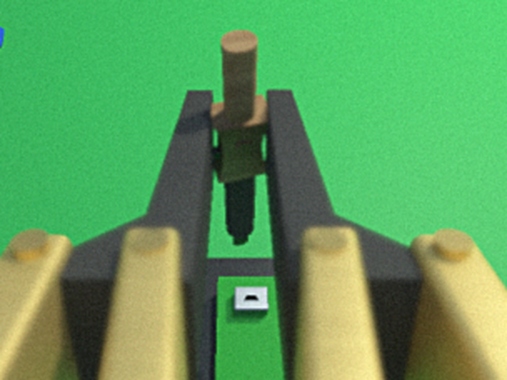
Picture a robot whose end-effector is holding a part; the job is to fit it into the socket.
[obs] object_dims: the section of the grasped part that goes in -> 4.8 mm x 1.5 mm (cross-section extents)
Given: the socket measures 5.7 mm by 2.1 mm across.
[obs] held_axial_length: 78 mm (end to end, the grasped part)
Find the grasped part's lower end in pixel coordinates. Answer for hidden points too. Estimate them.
(240, 244)

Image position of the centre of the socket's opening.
(251, 297)

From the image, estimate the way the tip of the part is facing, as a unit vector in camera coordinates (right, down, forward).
[0.02, 0.62, 0.79]

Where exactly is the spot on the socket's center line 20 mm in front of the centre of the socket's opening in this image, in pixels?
(252, 274)

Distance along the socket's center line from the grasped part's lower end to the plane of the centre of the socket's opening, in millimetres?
48 mm

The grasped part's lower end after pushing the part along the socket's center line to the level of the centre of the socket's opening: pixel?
(240, 307)

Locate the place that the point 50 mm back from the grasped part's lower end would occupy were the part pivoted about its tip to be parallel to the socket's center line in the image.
(239, 136)

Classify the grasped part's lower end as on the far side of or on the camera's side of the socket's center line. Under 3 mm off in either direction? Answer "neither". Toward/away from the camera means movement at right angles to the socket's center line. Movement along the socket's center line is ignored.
camera's side

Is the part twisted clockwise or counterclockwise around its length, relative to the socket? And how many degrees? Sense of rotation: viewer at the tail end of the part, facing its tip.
Can't tell exactly from this view: probably between 5° counterclockwise and 37° counterclockwise. A closer look or another angle would help.

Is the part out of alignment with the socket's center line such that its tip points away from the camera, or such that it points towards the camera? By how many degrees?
0°
